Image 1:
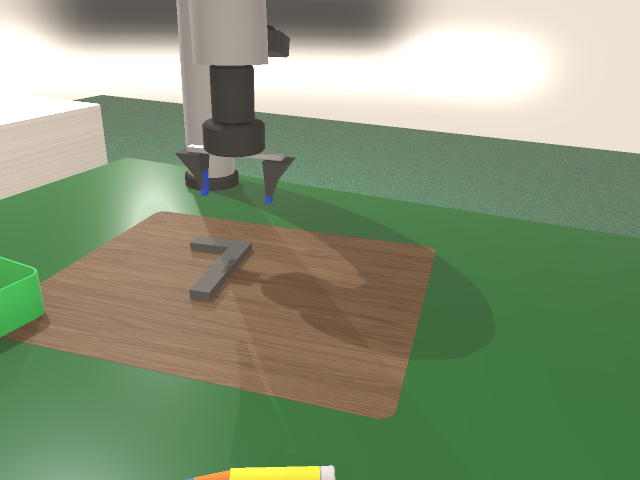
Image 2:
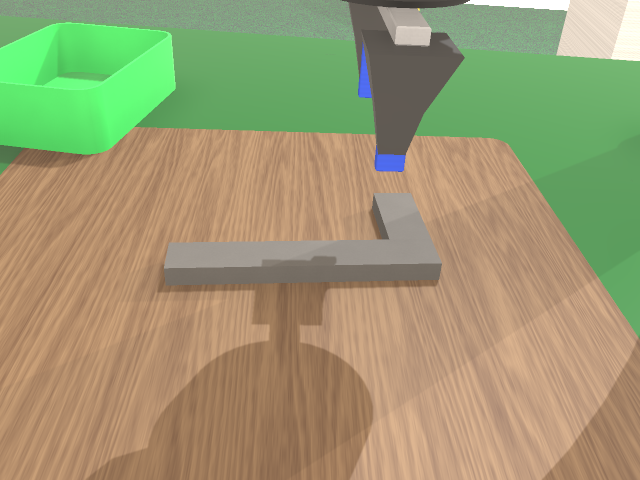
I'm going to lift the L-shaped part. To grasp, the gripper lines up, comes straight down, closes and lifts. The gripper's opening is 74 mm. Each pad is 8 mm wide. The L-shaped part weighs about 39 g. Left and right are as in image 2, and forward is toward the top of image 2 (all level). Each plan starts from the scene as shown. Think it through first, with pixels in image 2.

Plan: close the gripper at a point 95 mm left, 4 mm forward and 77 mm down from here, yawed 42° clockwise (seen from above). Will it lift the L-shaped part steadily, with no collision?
Open fingertips: (111, 291) and (229, 231)
Their height above the table: 5 mm
Way in: clear.
The fingers overlap it by 6 mm from their tips.
They meet a corner or a slope.
That's too steep for friction to hold.
Answer: No.

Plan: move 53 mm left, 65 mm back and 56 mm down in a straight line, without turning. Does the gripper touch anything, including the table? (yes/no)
Path of the gripper's tip: (377, 127) to (243, 320)
Height above the table: 81 mm to 25 mm
Nothing is in the way.
Answer: no

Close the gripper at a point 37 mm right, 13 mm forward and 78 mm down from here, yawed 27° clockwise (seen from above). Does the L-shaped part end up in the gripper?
Open fingertips: (409, 298) and (451, 227)
Their height above the table: 3 mm
Way in: clear.
The fingers overlap it by 7 mm from their tips.
They meet a corner or a slope.
That's too steep for friction to hold.
Answer: No
